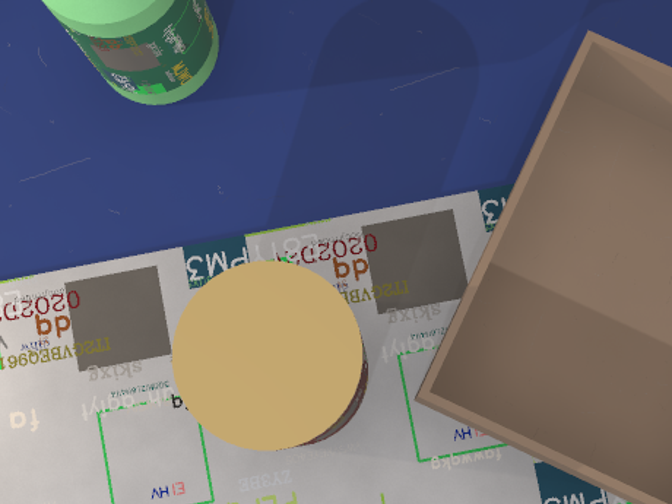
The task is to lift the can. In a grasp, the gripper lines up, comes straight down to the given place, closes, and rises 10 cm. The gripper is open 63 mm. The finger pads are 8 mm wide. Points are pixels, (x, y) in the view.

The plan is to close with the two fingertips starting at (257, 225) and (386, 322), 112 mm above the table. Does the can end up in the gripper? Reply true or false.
false
